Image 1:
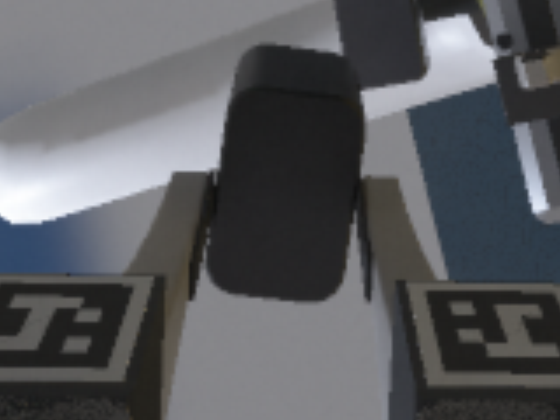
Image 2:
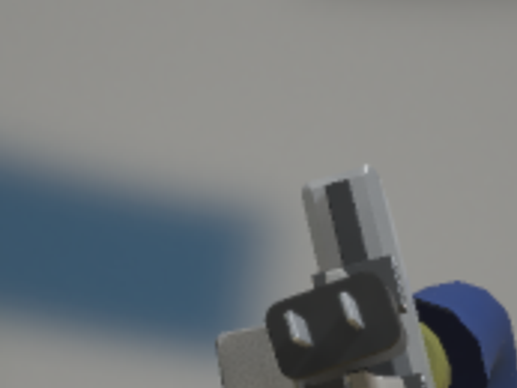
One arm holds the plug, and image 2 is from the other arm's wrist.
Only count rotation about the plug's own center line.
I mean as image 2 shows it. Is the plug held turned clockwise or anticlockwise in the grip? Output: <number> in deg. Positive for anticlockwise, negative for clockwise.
6
